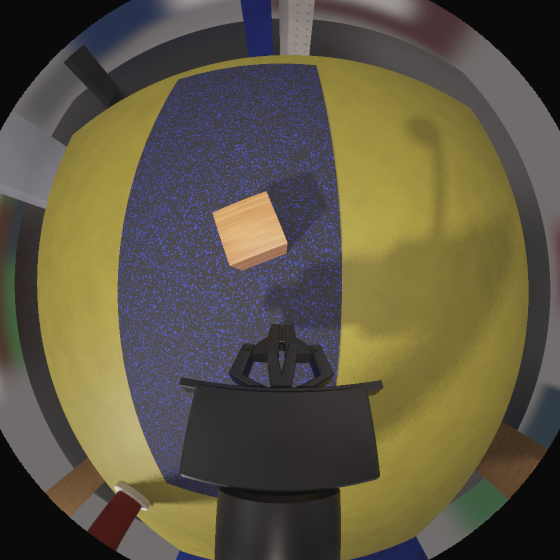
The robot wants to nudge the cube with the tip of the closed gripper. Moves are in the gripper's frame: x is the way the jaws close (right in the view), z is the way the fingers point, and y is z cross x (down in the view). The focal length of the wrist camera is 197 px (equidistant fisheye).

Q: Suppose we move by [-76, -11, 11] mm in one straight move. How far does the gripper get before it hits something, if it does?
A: All the way
